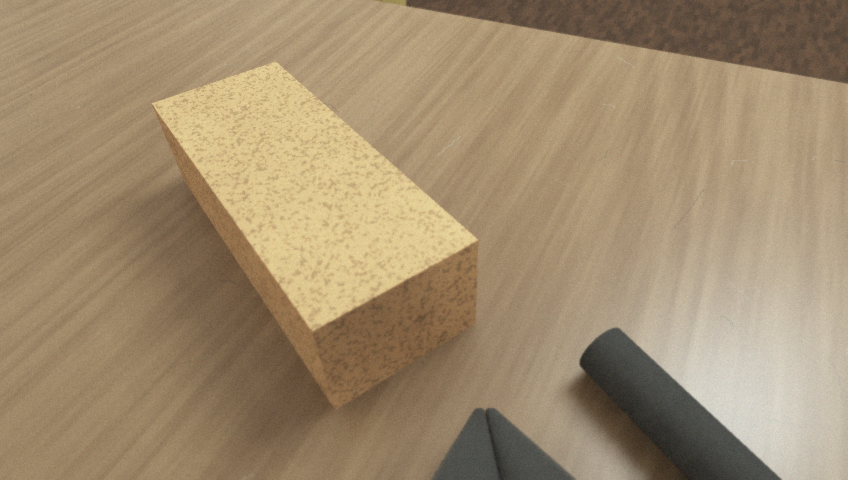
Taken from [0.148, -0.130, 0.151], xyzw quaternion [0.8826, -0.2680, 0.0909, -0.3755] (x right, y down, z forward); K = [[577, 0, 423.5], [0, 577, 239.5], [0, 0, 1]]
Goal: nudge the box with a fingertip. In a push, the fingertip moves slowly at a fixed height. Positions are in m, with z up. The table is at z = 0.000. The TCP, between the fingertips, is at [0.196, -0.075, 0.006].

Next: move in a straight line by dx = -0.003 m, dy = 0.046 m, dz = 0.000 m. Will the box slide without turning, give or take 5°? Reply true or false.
true
